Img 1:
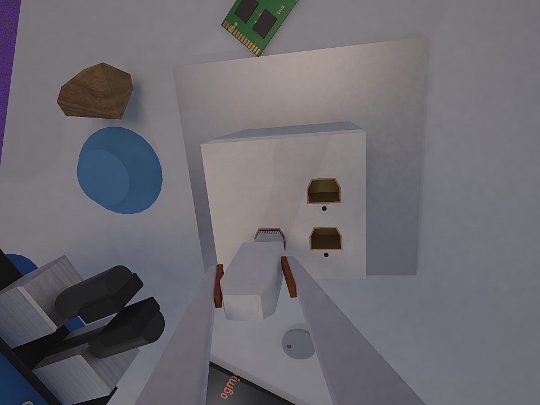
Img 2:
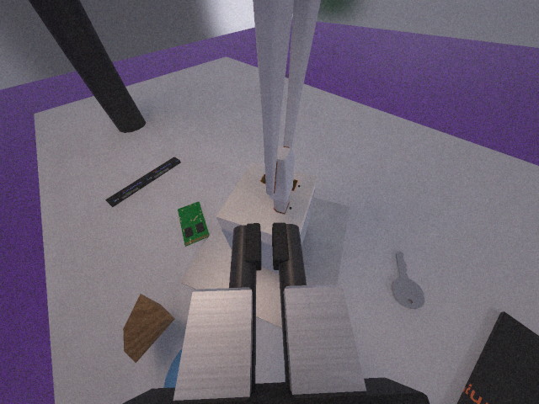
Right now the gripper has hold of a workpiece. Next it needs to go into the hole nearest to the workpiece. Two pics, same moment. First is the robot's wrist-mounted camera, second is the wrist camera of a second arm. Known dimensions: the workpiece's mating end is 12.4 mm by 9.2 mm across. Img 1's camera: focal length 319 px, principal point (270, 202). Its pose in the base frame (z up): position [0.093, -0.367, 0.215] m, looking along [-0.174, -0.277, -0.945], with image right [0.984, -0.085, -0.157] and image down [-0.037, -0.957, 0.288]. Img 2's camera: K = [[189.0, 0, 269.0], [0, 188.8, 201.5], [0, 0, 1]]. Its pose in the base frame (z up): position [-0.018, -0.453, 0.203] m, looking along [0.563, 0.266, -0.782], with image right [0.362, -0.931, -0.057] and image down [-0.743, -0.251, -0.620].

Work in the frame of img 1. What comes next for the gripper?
It's lined up and straight, so slide it straight in.
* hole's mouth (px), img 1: (269, 239)
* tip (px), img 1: (270, 240)
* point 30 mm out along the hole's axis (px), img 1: (256, 272)
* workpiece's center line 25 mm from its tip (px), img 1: (259, 266)
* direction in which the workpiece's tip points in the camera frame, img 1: [0.16, -0.29, 0.94]
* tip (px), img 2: (281, 205)
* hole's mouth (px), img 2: (281, 205)
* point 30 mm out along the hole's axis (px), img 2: (280, 178)
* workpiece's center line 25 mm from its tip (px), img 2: (281, 183)
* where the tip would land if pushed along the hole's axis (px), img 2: (281, 205)
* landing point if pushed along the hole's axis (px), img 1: (270, 240)
